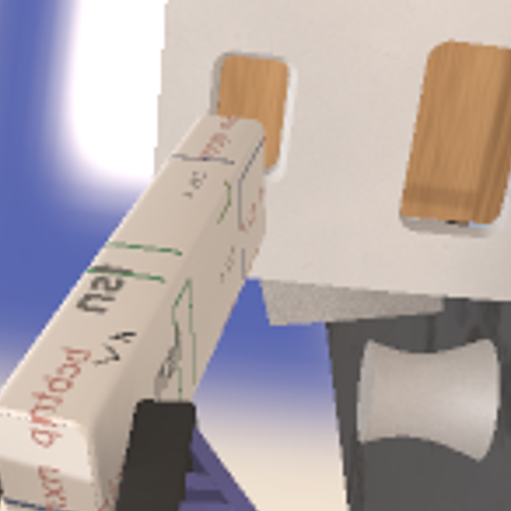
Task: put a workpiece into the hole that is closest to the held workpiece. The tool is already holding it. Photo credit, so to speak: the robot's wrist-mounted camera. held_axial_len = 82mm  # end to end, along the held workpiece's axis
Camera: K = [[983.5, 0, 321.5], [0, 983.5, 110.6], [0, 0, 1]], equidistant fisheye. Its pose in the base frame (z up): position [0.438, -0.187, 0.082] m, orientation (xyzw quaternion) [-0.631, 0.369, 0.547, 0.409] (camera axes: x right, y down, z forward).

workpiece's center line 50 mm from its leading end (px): (141, 337)
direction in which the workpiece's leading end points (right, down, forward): [0.16, -0.36, 0.92]
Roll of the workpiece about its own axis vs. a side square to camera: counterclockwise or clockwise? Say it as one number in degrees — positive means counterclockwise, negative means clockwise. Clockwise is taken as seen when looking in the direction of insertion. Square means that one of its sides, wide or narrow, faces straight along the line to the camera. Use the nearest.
28
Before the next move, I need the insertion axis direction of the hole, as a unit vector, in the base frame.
[0.00, 1.00, 0.00]
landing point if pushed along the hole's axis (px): (239, 119)
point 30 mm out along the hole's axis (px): (241, 189)
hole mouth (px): (249, 120)
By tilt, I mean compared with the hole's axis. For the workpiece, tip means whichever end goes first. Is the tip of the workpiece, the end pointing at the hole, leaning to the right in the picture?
Yes
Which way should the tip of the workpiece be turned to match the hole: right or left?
Left
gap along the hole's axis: 26.1 mm
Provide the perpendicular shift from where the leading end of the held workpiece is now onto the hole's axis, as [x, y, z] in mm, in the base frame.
[0.2, 0.0, -2.0]
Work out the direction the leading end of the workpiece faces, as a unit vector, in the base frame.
[0.00, 0.98, -0.18]
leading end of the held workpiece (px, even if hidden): (231, 179)
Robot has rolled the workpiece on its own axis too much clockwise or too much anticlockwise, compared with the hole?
anticlockwise
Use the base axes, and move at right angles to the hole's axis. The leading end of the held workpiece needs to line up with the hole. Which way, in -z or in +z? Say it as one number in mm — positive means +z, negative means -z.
-2.0
